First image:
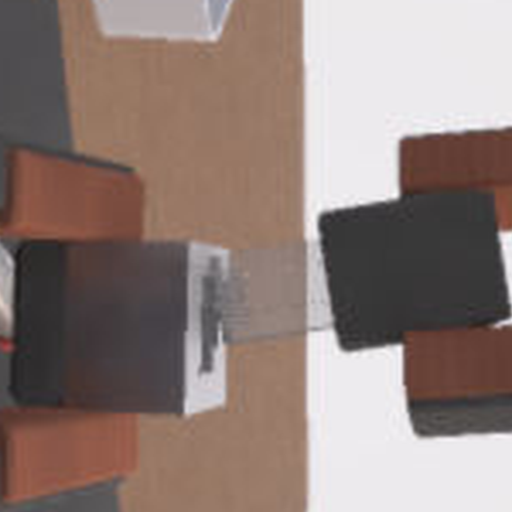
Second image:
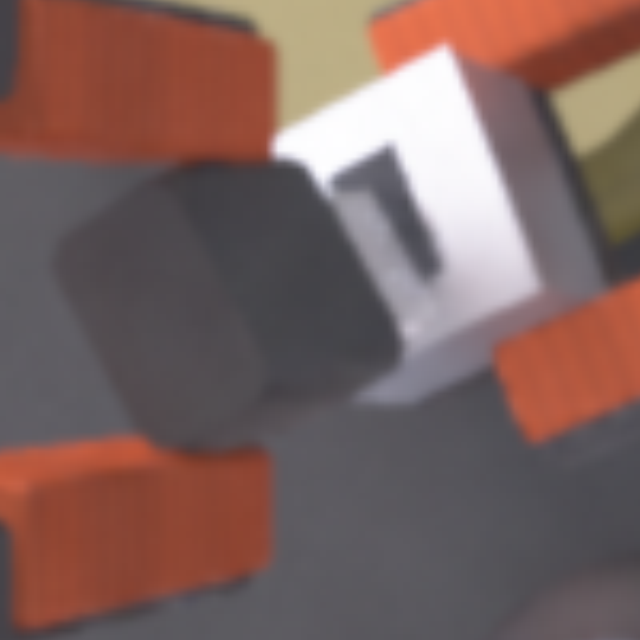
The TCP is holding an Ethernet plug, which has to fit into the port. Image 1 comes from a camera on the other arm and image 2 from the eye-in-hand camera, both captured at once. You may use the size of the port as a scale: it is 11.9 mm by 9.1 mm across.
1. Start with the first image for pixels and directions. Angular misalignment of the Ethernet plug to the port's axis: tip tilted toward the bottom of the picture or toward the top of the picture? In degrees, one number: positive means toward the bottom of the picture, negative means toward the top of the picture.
10.5

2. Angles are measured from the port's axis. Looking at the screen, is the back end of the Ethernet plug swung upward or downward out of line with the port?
upward

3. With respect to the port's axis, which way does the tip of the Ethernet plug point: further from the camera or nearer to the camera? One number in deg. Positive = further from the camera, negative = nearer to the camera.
-0.3

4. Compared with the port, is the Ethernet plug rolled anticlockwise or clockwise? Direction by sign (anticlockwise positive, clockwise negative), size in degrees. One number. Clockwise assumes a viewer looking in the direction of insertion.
4.5

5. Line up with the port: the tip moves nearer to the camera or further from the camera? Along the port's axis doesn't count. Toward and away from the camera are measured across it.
Nearer

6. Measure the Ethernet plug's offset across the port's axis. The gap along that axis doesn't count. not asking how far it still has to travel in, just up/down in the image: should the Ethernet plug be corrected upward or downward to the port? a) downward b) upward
a

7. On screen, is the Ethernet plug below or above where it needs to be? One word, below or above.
above
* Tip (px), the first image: (221, 299)
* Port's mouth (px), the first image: (207, 327)
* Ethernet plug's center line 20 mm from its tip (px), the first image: (370, 275)
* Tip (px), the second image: (373, 273)
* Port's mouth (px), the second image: (383, 222)
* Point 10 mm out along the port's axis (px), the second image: (326, 208)
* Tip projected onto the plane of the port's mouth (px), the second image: (379, 274)
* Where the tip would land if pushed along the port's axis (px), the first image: (212, 299)

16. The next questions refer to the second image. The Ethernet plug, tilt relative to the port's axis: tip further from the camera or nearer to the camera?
Further

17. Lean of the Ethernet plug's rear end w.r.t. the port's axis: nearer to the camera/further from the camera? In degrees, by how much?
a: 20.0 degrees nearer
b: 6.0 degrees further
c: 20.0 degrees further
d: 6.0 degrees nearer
d

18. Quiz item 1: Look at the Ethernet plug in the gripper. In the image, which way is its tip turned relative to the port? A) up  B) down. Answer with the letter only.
A

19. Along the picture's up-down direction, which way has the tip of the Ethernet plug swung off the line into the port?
Upward
